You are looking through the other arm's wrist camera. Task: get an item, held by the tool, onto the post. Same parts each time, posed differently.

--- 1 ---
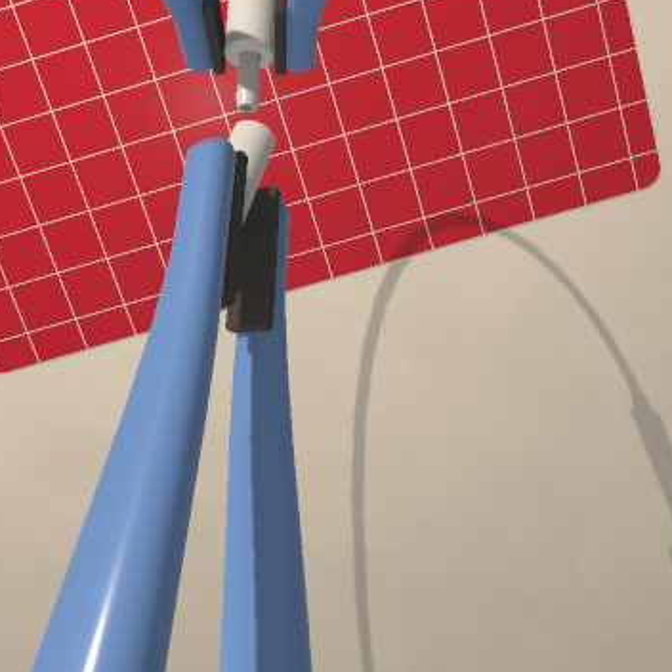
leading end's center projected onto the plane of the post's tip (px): (256, 96)

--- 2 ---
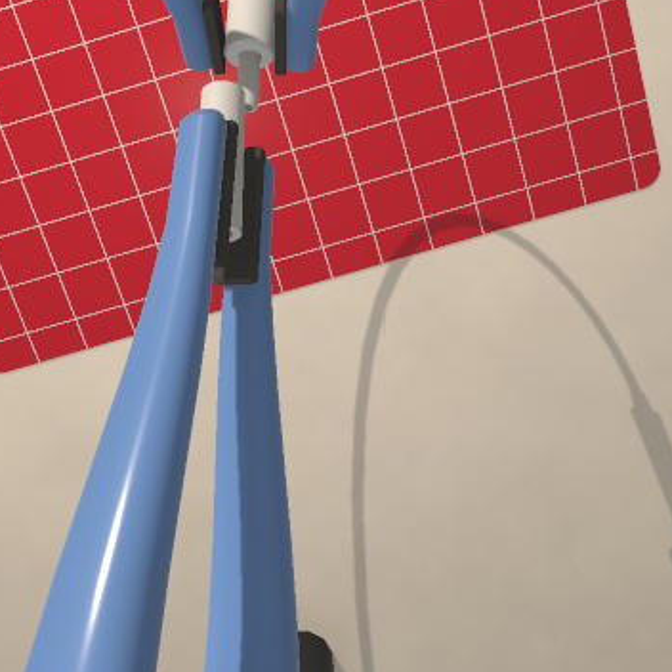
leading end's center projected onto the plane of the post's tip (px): (223, 86)

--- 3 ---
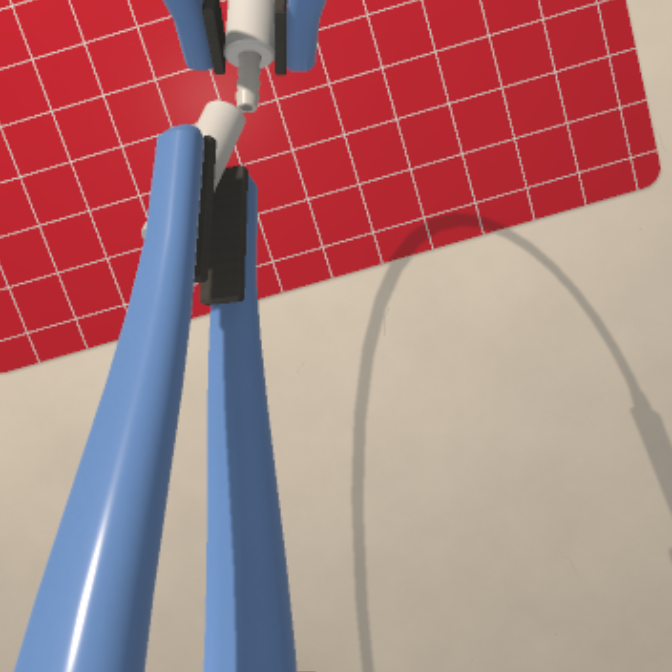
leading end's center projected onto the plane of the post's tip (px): (227, 98)

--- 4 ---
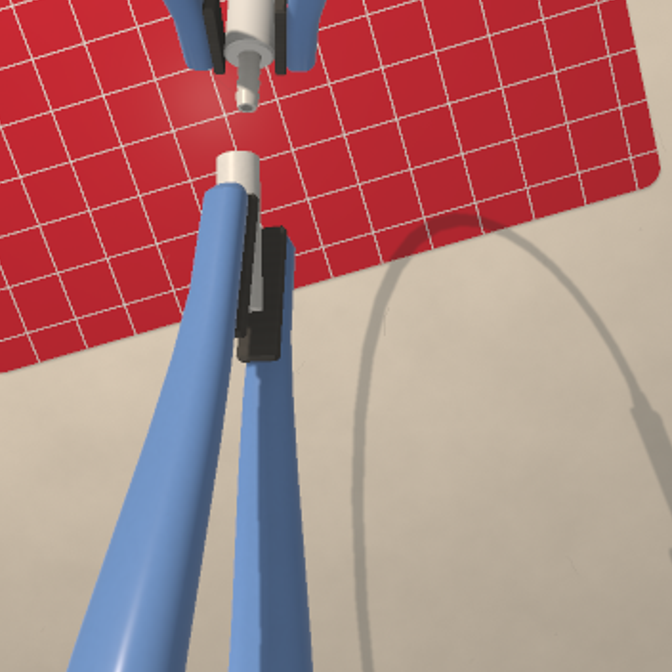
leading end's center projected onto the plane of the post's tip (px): (240, 111)

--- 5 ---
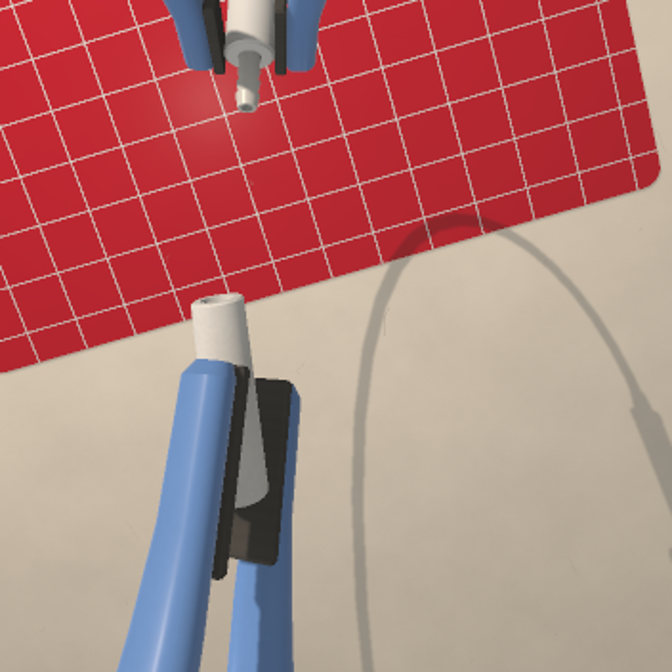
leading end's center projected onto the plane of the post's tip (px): (232, 87)

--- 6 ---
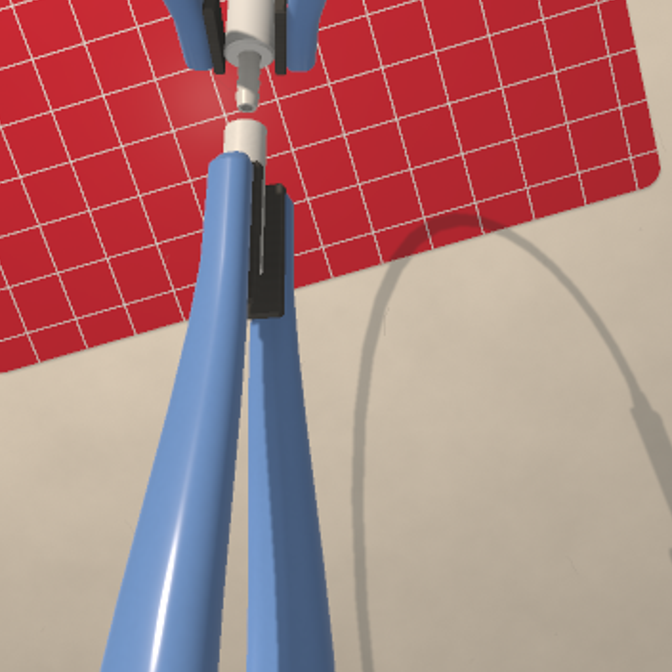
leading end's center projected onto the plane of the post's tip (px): (247, 108)

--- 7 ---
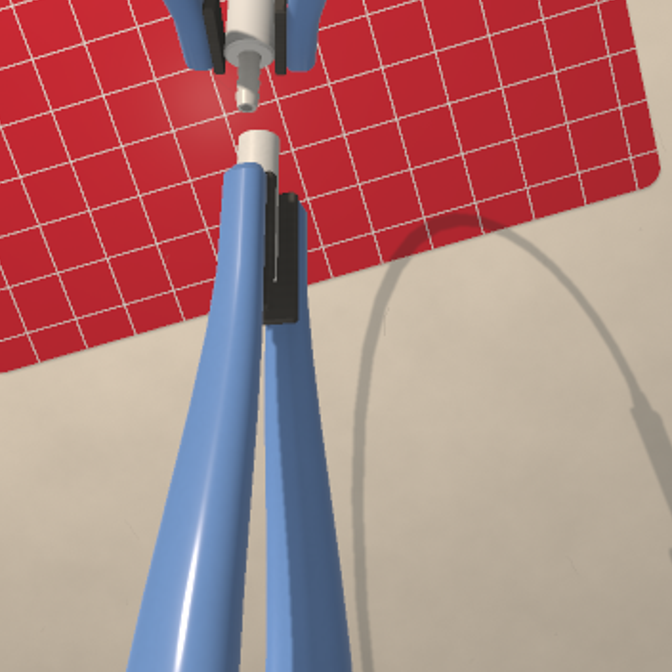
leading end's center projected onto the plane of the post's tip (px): (259, 117)

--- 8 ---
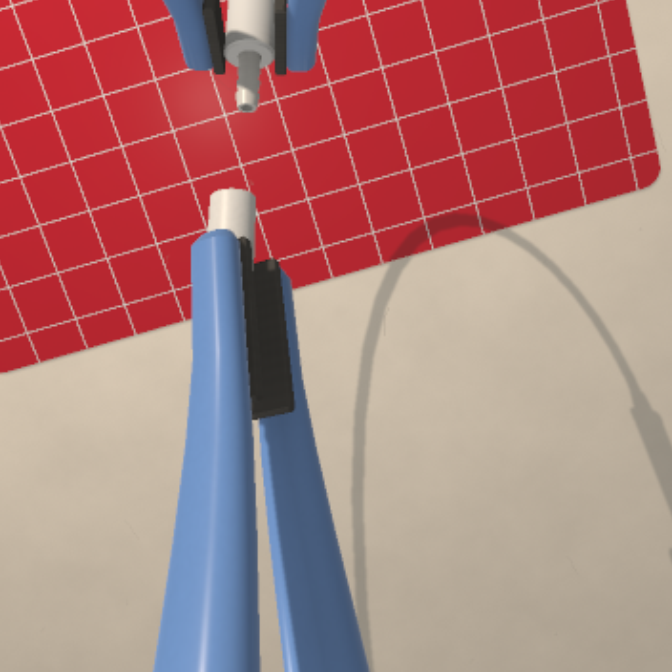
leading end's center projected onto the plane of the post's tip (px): (238, 103)
